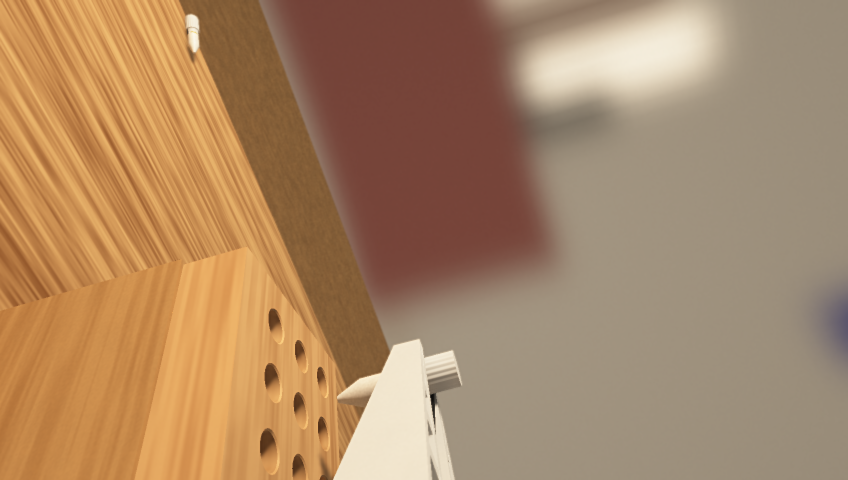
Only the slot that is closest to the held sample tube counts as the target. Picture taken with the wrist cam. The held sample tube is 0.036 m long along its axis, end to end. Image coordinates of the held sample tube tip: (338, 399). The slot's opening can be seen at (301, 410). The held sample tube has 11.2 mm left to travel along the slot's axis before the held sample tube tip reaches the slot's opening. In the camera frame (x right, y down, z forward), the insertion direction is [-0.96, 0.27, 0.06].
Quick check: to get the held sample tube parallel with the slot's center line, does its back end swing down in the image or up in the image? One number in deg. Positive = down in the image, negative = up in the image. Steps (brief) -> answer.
Leading end at (338, 399)
30 mm back along its center line: (438, 373)
If it were straight, that would be at (438, 373)
The difference has a component of 0.0 px up in the image
At about 3.61 px/mm, that's 0.0 / 3.61 = 0.0 mm
Its back end leans asin(0.0 / 30) = 0° that way
Answer: 0

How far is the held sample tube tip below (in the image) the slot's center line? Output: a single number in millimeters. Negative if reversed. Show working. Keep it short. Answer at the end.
Leading end at (338, 399), slot at (301, 410)
Gap along the axis ≈ 11.2 mm
Pushed straight in, it lands at (301, 409)
Its miss has a component of 1.3 px up in the image
Scale that way ≈ 3.57 px/mm
Offset = 1.3 / 3.57 = 0.4 mm
Answer: -0.4

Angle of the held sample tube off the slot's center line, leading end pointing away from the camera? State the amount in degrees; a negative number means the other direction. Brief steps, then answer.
If it were straight, the held sample tube would be seen about 73° from end-on
It's seen about 73° from end-on
Its back end leans 73 - 73 = 0°
Answer: 0

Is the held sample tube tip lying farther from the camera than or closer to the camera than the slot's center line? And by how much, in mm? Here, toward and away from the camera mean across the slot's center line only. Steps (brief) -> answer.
Leading end at (338, 399), slot at (301, 410)
Gap along the axis ≈ 11.2 mm
Pushed straight in, it lands at (301, 409)
Its miss has a component of 0.9 px farther from the camera
Scale that way ≈ 1.27 px/mm
Offset = 0.9 / 1.27 = 0.7 mm
Answer: 0.7 mm farther
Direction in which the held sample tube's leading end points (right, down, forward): [-0.96, 0.27, 0.06]
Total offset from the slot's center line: 0.8 mm
